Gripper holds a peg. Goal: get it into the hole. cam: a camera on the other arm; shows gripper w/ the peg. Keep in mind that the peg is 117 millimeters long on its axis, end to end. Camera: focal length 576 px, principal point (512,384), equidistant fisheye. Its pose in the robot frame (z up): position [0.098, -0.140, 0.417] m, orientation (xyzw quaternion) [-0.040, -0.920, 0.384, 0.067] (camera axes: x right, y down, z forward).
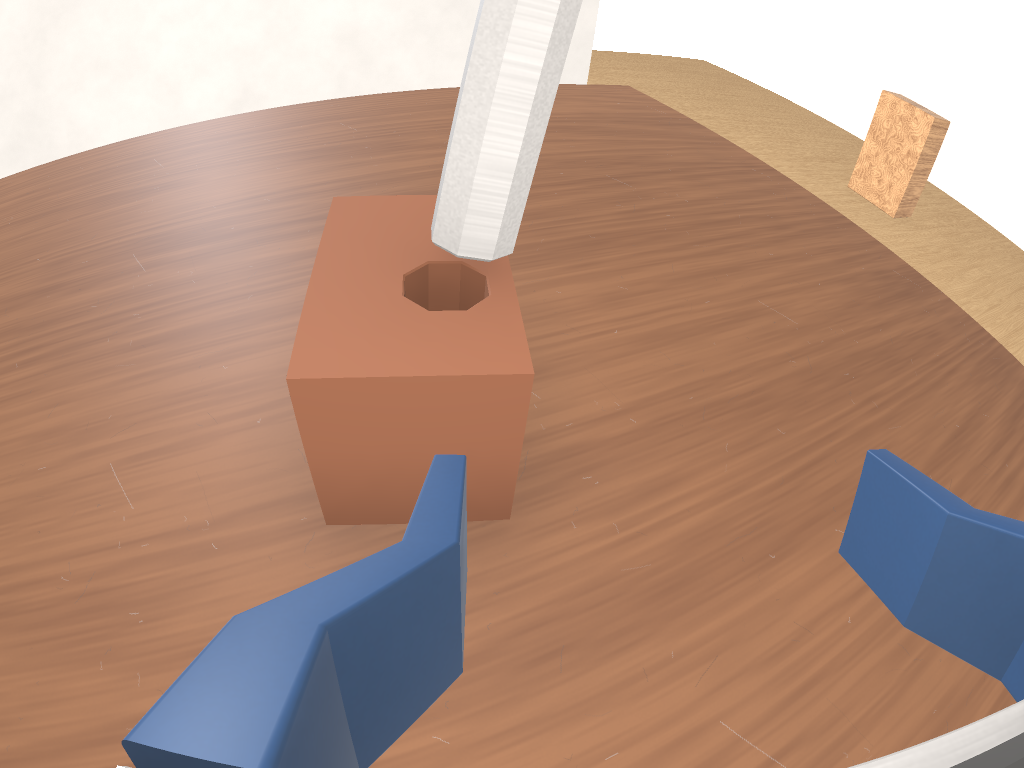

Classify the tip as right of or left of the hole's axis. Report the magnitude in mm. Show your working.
Tip at (470,243), hole at (446,284)
Gap along the axis ≈ 7.7 mm
Pushed straight in, it lands at (469,266)
Its miss has a component of 22.1 px right
Scale that way ≈ 3.55 px/mm
Offset = 22.1 / 3.55 = 6.2 mm
Final answer: right, 6.2 mm
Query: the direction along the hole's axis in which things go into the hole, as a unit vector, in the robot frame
[0.00, 0.00, -1.00]
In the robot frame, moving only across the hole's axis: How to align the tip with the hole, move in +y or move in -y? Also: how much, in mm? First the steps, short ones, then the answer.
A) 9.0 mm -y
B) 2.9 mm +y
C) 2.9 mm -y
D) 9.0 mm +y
Move right ≈ -6.2 mm, along [-1.00, 0.08, 0.00]
Move away from the camera ≈ -9.5 mm, along [-0.08, -1.00, 0.00]
y: -6.2 × 0.08 + -9.5 × -1.0 = 9.0 mm
Final answer: D
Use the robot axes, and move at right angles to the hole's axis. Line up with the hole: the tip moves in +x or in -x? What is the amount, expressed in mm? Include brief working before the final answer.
Move right ≈ -6.2 mm, along [-1.00, 0.08, 0.00]
Move away from the camera ≈ -9.5 mm, along [-0.08, -1.00, 0.00]
x: -6.2 × -1.0 + -9.5 × -0.08 = 7.0 mm
Final answer: +x, 7.0 mm
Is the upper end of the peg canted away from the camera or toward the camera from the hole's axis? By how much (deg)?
away, 6°
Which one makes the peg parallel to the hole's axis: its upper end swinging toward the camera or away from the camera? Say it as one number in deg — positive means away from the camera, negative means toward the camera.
-6
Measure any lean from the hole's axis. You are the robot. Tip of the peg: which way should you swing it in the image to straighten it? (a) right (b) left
a
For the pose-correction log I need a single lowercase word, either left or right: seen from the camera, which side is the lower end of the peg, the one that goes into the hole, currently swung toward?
left
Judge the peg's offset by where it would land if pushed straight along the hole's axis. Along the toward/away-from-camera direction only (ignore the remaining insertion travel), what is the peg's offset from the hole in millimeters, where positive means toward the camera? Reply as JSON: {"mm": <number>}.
{"mm": -9.5}
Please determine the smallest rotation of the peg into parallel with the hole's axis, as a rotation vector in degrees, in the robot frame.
[-6, 9, 0]
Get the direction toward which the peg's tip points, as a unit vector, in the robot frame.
[0.16, 0.10, -0.98]
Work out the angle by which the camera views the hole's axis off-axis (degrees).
55°
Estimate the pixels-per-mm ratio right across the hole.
3.6
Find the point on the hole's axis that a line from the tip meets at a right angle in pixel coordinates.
(446,260)
